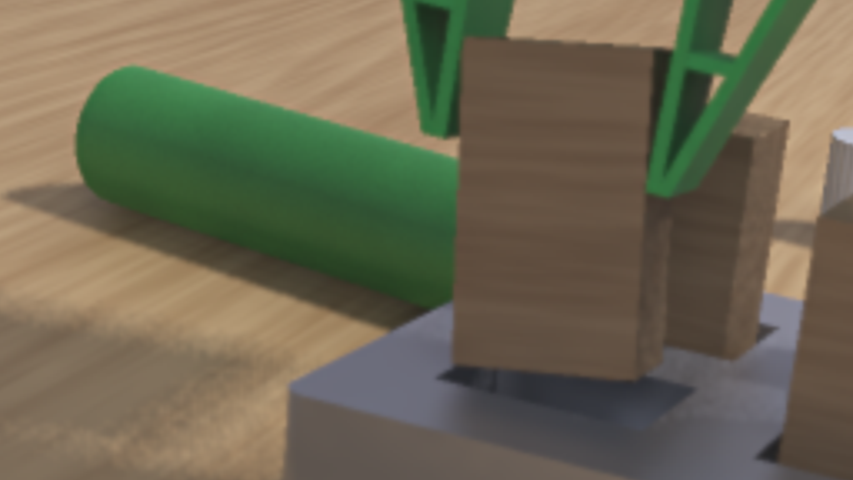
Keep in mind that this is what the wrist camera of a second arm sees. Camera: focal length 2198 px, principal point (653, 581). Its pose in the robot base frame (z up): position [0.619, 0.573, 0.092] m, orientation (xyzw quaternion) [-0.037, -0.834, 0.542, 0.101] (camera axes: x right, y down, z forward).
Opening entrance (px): (568, 383)
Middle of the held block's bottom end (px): (558, 364)
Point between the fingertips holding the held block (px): (561, 161)
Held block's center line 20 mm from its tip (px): (566, 196)
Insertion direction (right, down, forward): [-0.13, 0.91, 0.39]
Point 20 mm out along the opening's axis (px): (587, 223)
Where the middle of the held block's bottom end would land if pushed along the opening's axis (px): (556, 385)

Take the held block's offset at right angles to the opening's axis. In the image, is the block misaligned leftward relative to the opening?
Yes

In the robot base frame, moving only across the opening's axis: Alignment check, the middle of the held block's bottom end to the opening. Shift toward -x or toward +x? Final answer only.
-x

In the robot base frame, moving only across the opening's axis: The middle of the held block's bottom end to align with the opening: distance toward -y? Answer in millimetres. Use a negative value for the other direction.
1.0

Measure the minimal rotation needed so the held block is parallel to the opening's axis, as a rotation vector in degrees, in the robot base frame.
[-9, -2, 0]

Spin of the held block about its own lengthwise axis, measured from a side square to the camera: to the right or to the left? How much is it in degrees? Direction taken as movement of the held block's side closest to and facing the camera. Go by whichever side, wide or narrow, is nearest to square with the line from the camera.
15° left

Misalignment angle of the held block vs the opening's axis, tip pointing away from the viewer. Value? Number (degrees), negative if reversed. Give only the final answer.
-9

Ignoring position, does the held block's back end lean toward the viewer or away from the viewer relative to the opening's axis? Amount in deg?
9° away

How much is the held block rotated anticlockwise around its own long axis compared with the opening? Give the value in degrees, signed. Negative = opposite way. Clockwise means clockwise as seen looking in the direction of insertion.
7

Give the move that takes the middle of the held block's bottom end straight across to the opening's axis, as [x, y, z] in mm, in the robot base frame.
[-1.7, -1.0, 0.0]

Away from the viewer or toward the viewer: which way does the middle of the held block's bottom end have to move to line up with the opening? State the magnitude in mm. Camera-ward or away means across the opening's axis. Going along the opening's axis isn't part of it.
1.3 mm away

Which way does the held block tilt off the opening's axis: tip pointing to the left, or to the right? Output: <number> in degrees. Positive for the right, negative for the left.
4

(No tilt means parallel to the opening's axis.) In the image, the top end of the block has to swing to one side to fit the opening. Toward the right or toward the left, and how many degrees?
Toward the right, 4°
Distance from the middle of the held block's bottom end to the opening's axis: 1.9 mm
